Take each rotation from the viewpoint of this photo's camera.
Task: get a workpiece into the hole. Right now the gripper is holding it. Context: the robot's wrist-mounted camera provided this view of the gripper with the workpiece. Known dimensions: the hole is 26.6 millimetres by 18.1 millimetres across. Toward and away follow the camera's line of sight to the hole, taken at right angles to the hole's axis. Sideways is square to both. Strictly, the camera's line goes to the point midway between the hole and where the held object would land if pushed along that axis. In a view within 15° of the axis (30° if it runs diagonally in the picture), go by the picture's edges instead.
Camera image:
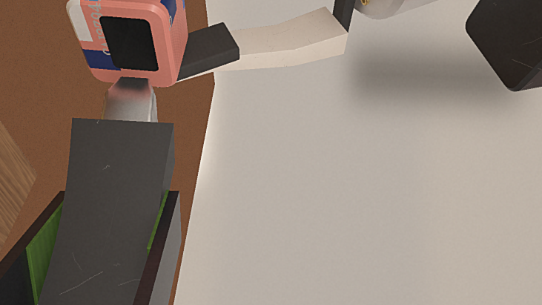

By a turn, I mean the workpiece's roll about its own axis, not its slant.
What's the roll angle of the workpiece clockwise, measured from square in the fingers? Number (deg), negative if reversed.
6

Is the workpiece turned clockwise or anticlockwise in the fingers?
clockwise
